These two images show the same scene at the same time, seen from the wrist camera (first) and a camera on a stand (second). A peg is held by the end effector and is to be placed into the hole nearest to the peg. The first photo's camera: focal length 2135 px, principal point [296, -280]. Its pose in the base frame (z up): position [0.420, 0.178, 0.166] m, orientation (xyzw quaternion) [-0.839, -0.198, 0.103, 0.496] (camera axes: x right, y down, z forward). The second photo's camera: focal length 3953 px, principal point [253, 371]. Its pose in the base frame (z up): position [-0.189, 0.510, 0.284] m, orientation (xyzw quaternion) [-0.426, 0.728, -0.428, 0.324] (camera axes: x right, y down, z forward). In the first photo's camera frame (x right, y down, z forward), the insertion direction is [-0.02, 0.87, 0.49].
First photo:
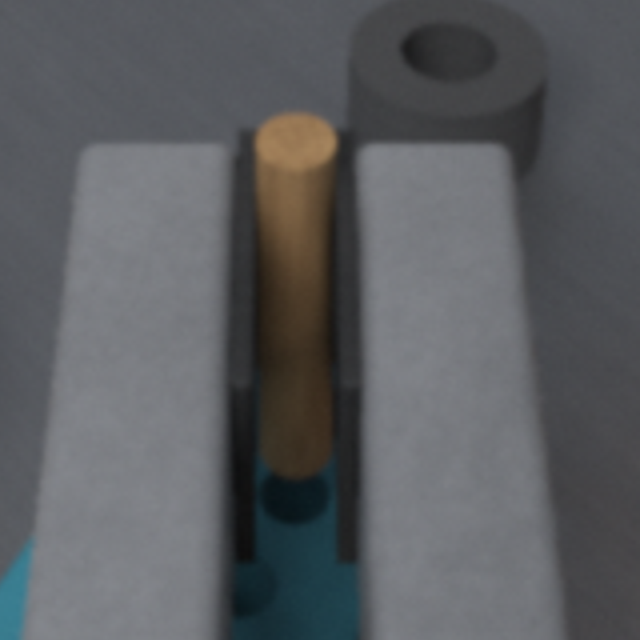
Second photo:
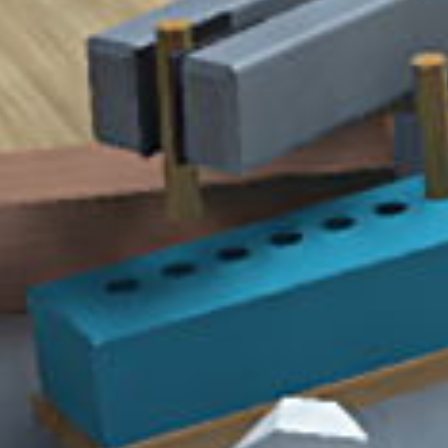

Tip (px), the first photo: [295, 448]
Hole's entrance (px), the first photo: [294, 495]
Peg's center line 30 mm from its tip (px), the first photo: [295, 173]
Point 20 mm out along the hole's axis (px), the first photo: [299, 316]
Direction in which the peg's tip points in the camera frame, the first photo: [0.00, 0.84, 0.54]
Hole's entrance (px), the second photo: [178, 269]
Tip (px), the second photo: [183, 215]
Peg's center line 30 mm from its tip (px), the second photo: [172, 42]
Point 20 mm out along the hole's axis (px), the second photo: [164, 158]
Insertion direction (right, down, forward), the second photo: [0.11, 0.90, 0.42]
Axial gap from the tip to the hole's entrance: 8.7 mm
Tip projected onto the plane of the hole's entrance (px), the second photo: [189, 263]
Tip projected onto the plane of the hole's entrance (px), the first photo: [293, 523]
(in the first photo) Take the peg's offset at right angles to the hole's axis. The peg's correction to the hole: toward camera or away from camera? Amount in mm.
Away from camera, 2.9 mm.
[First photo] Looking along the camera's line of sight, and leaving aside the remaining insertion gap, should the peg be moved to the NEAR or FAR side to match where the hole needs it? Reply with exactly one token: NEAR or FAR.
FAR
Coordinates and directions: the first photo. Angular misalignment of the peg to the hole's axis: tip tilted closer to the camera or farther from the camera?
Farther
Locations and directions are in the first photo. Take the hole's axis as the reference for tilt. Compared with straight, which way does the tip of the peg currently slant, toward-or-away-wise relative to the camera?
Away from the camera
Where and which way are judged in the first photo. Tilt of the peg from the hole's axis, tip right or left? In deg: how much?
Right, 1 degree
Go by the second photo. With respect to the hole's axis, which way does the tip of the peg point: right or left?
Left
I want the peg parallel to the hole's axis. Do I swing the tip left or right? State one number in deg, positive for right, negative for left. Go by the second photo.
3
